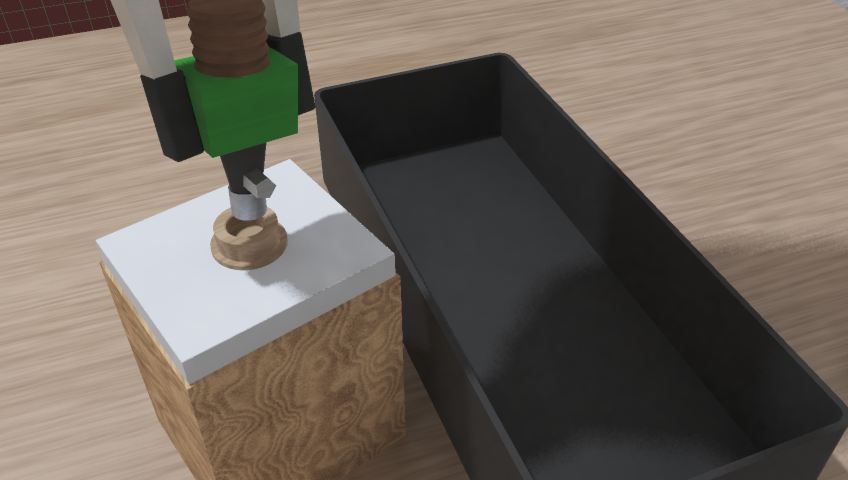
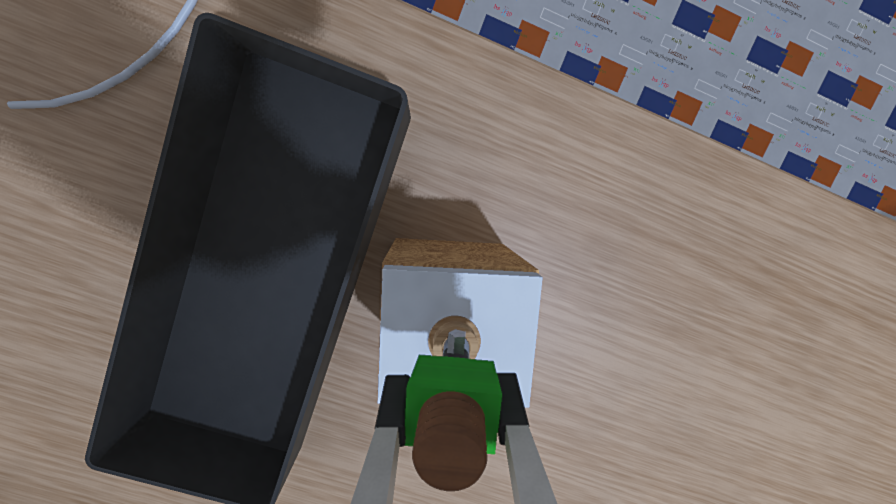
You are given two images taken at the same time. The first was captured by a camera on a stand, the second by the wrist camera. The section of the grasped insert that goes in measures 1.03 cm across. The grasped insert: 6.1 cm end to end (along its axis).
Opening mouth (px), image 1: (245, 223)
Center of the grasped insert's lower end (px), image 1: (249, 211)
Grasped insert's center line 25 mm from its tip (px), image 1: (240, 133)
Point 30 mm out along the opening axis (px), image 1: (228, 139)
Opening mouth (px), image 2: (455, 348)
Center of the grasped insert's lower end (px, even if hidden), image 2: (456, 346)
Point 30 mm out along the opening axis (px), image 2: (462, 383)
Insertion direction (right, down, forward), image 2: [-0.06, -0.16, 0.99]
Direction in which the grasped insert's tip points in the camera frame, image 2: [0.05, -0.24, 0.97]
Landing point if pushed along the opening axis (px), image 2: (455, 340)
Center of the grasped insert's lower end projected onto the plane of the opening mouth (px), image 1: (252, 228)

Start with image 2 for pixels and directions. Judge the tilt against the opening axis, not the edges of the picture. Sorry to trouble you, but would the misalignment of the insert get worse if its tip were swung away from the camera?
No

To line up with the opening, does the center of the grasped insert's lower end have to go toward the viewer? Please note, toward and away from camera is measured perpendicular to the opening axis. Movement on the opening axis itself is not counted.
No

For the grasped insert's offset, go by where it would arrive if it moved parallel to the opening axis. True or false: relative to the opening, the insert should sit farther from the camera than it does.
True

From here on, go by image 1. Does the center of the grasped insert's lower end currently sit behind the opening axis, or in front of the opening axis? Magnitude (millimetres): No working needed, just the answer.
In front, 3.1 mm

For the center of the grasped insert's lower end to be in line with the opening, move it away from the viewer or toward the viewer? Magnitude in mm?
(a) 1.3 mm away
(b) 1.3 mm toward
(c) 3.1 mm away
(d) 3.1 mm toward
c
